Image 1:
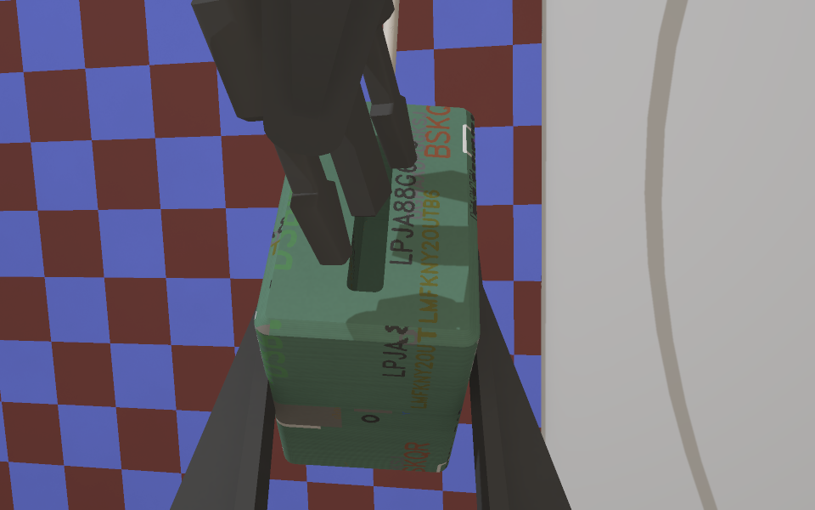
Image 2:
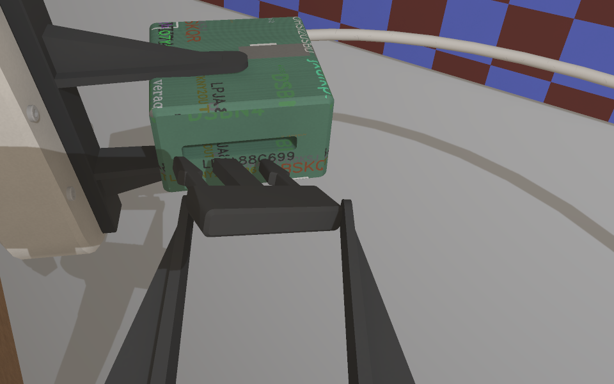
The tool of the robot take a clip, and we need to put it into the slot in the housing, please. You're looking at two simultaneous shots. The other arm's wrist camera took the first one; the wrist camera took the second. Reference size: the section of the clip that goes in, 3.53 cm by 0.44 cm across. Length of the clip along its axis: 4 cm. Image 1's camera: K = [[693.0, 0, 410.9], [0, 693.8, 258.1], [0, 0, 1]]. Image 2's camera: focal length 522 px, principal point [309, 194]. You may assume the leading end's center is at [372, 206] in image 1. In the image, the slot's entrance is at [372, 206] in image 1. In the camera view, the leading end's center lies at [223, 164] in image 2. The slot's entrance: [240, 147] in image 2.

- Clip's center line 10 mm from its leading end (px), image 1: [355, 151]
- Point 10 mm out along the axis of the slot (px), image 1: [373, 164]
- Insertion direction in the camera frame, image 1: [-0.05, 0.62, 0.78]
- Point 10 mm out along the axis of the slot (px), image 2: [244, 168]
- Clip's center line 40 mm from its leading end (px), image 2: [279, 222]
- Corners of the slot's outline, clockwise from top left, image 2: [181, 145], [297, 135], [296, 149], [183, 160]
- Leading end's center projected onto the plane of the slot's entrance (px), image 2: [221, 150]
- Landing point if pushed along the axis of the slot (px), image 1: [372, 233]

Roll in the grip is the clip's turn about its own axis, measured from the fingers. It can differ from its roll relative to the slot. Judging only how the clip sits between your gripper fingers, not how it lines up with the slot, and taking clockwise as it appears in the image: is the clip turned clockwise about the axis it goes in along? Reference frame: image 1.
Yes

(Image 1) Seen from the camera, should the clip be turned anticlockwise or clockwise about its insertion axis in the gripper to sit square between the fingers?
Anticlockwise

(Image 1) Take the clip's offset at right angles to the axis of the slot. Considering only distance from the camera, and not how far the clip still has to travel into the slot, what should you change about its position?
Move it farther from the camera

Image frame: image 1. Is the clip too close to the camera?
Yes.

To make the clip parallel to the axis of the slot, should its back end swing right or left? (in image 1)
Right

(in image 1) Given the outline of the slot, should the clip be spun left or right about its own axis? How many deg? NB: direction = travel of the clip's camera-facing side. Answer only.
Right, 17°

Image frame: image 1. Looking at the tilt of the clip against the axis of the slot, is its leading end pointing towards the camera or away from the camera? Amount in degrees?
Towards, 18°

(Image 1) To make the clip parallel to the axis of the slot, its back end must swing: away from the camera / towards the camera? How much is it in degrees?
Towards, 18°
